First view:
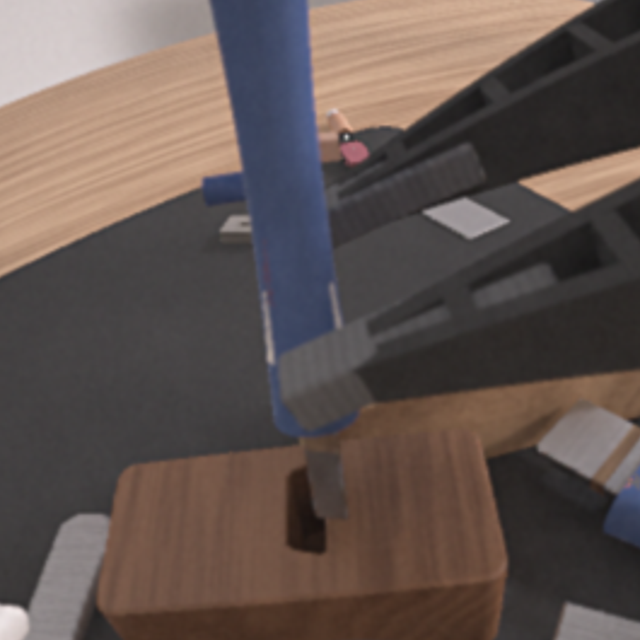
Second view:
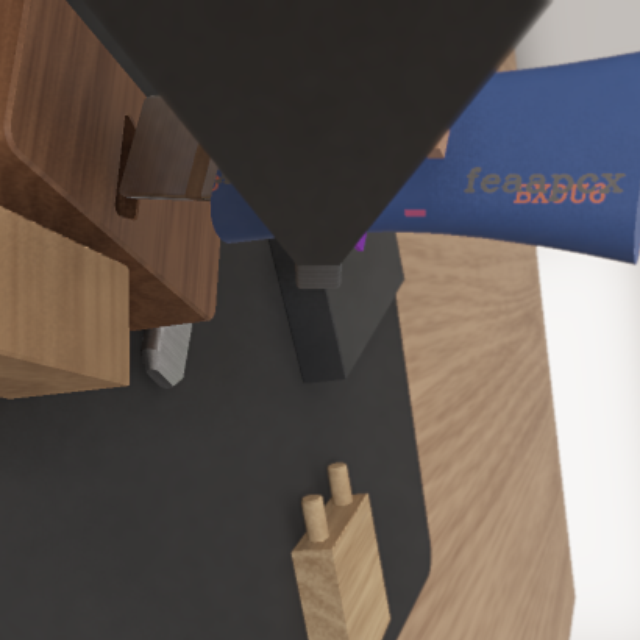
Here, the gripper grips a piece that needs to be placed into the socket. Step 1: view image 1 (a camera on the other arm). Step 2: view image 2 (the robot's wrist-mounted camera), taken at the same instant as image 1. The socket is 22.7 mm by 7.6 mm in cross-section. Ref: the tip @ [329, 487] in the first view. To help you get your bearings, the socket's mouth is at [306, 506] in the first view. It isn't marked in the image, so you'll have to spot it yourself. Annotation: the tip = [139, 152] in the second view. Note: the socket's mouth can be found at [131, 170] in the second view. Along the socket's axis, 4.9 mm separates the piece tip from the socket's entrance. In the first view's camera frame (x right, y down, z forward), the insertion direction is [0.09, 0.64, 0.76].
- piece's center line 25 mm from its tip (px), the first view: [311, 369]
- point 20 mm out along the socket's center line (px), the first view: [288, 434]
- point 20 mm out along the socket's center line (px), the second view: [221, 152]
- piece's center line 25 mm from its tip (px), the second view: [253, 152]
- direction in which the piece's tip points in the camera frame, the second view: [-0.91, -0.10, 0.40]
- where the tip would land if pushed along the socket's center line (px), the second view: [117, 156]
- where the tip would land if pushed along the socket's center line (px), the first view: [332, 503]

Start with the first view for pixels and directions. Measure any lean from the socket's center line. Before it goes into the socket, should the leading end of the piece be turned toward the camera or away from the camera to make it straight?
away

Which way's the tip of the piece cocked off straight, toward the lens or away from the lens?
Toward

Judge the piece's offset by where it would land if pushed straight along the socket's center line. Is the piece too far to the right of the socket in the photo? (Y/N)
Y

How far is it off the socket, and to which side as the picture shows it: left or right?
5 mm to the right

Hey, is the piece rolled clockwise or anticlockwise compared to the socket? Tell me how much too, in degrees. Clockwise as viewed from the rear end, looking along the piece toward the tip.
4° anticlockwise

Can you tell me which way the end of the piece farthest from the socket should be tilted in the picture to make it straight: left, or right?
Left
